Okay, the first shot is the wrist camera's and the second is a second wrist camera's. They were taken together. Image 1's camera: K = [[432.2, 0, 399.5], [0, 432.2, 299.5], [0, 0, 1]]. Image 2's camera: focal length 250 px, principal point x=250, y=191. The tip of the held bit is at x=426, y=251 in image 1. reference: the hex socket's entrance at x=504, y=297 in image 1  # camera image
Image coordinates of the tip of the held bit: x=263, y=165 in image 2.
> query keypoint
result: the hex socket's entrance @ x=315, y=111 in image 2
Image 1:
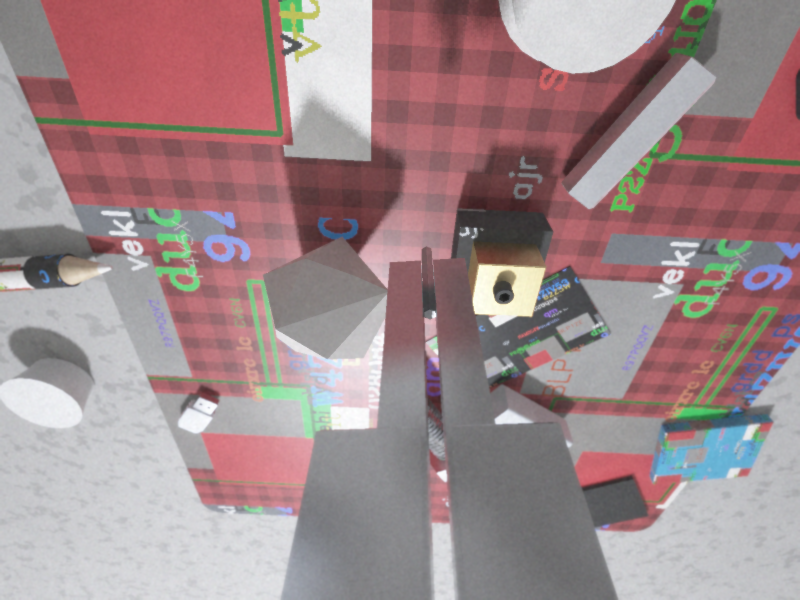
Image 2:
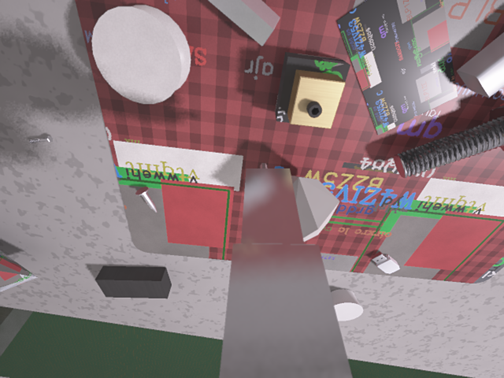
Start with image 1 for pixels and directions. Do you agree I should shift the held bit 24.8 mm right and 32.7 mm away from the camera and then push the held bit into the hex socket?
No. Turn the held bit 7.0° clockwise, as seen from its tail end. Then make that move, and slide it straight in.
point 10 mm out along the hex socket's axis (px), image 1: x=509, y=313
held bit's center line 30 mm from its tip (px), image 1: x=429, y=303
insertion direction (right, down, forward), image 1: [0.02, -0.60, 0.80]
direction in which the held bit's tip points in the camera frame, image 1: [0.02, -0.60, 0.80]
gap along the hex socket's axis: 8.5 mm
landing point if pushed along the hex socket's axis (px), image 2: x=263, y=158
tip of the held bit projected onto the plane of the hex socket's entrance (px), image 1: x=425, y=239
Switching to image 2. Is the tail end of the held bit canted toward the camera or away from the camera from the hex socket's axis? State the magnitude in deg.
Unclear from this view: probably between 7.0° toward and 25.0° away. A closer look or another angle would help.
